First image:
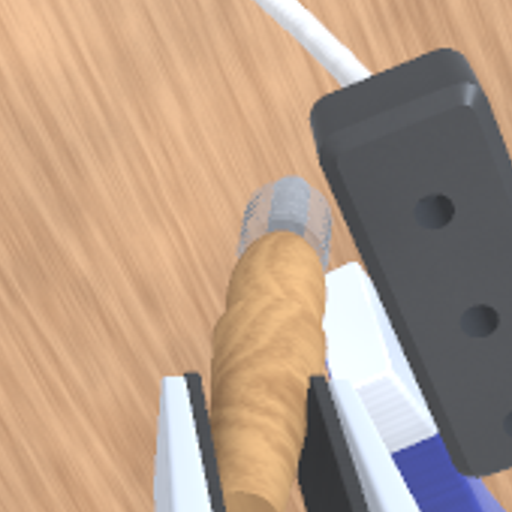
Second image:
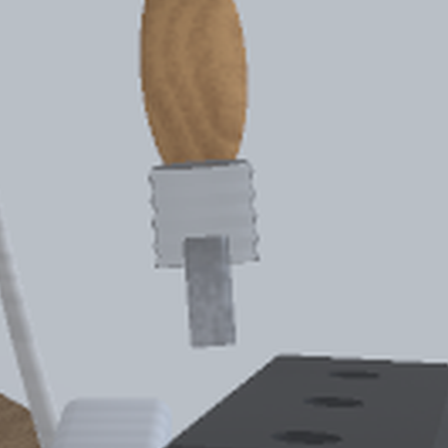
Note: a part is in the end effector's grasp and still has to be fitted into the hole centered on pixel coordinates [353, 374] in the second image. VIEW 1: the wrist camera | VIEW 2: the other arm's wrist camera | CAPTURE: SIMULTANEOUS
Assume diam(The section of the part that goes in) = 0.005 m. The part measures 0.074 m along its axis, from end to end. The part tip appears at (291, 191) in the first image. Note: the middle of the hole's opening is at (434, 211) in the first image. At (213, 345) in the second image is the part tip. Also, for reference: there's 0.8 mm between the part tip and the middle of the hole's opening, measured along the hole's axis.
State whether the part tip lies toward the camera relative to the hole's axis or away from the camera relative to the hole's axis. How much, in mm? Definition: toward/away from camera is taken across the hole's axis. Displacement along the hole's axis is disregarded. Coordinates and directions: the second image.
Away, 13.7 mm
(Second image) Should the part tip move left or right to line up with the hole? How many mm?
Right, 15.0 mm
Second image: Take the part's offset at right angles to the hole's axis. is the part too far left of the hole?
yes
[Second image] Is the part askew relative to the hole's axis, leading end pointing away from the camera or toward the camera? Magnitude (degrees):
Toward, 4 degrees
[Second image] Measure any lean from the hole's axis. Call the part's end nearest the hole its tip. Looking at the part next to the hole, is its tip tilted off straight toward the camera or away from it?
Its tip is tilted off toward the camera.
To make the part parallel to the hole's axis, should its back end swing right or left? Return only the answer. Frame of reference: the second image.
Right
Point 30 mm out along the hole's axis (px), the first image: (475, 320)
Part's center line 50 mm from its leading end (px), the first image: (263, 384)
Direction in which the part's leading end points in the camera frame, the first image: [0.22, -0.46, 0.86]
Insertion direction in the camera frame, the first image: [0.08, -0.47, 0.88]
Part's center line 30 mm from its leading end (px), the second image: (194, 75)
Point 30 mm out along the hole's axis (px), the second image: (365, 79)
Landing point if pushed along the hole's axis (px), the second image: (213, 353)
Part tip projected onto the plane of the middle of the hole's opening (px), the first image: (291, 188)
